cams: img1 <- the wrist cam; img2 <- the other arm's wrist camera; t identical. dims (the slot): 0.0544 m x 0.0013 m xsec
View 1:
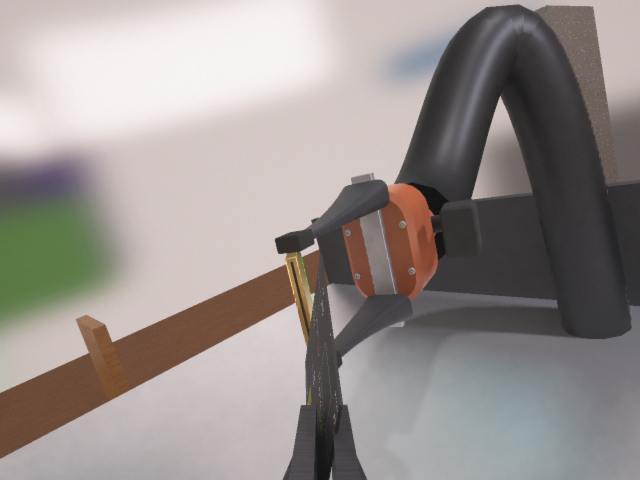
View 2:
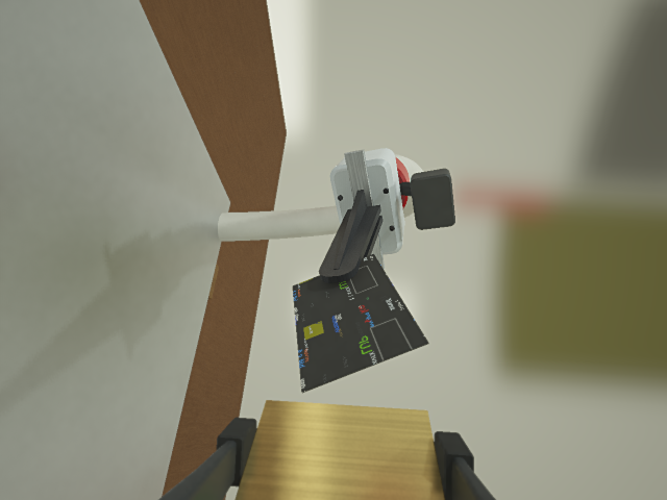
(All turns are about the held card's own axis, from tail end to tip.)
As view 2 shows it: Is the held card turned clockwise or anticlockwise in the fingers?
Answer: anticlockwise
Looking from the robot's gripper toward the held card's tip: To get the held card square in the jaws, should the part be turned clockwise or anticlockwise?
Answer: anticlockwise
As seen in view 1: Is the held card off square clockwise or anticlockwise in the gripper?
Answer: clockwise
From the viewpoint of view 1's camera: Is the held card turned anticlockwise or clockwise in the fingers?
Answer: clockwise
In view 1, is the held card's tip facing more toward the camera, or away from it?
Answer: away
